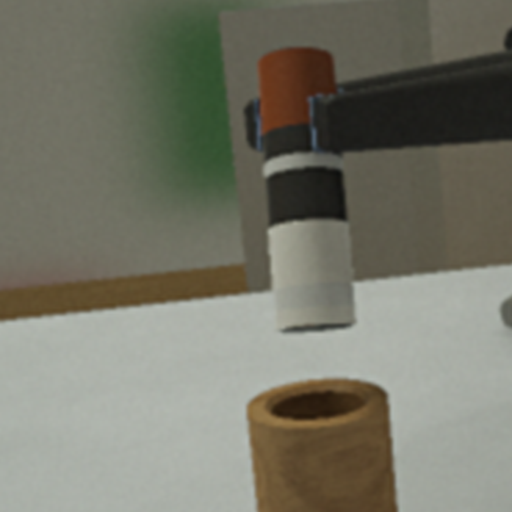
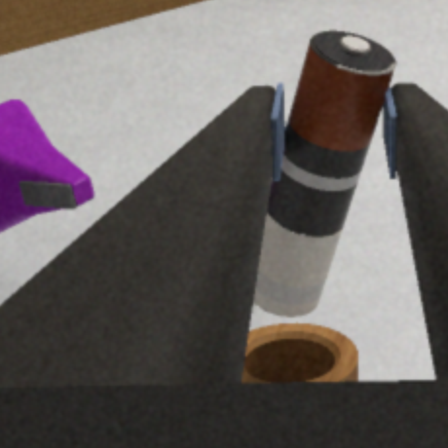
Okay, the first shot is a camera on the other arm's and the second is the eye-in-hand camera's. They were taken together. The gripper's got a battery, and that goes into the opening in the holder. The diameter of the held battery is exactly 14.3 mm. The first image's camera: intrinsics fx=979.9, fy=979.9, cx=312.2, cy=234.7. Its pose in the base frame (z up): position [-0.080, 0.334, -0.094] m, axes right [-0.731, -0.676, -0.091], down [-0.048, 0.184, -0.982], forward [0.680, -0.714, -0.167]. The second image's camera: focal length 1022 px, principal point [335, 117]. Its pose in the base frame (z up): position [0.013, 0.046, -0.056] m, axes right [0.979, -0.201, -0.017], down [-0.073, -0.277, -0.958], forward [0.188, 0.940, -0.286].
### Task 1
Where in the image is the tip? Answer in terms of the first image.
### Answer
[316, 329]
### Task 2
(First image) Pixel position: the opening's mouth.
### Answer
[317, 401]
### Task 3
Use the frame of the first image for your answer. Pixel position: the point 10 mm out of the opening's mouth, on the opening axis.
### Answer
[312, 347]
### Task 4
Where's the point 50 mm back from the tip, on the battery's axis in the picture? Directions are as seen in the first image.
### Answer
[295, 59]
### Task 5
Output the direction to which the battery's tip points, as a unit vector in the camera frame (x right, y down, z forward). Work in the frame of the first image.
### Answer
[0.08, 0.98, -0.18]
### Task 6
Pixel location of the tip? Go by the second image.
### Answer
[281, 291]
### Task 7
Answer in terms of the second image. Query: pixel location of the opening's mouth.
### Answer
[289, 355]
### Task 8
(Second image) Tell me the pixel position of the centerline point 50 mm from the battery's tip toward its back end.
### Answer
[353, 50]
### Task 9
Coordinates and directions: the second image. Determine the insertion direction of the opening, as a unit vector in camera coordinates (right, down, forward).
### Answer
[0.02, 0.96, 0.29]
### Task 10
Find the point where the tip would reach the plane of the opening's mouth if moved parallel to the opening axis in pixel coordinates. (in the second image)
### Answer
[283, 357]
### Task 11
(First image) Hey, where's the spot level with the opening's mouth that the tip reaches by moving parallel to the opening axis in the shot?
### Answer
[323, 401]
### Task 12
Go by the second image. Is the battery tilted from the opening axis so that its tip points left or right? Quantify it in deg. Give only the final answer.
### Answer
Left, 15°
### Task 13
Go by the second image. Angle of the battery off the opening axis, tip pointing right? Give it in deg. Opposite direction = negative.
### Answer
-15
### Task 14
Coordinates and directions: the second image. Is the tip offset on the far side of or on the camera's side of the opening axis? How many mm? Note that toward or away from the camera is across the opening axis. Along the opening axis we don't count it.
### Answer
Camera's side, 0.5 mm
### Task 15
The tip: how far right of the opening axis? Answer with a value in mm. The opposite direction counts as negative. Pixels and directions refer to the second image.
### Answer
-1.1
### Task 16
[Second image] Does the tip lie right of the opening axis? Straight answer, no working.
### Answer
No
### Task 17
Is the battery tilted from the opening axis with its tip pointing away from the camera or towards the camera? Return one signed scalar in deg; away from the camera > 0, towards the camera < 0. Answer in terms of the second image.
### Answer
+13
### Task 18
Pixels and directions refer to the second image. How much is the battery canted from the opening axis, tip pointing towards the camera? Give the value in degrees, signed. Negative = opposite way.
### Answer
-13
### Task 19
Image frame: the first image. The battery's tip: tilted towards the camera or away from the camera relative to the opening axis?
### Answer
Towards
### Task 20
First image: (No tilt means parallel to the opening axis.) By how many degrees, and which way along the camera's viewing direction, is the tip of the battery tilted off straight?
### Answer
20° toward the camera
